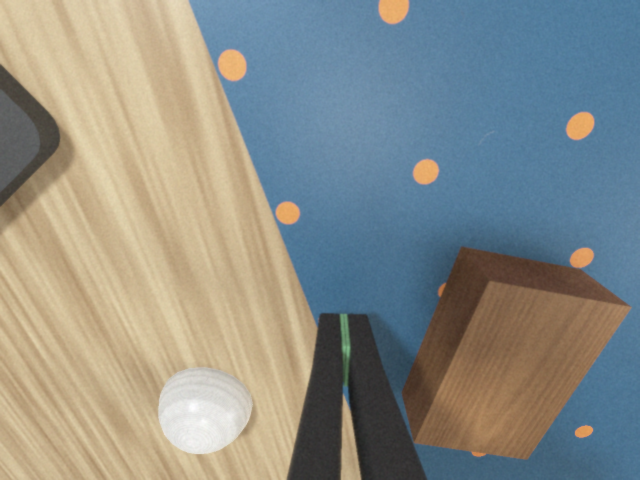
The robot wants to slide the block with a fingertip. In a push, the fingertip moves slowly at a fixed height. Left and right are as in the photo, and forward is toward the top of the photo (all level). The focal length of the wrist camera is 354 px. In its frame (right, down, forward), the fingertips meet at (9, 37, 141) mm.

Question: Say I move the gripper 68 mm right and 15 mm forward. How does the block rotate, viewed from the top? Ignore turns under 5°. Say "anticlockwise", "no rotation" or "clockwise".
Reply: clockwise
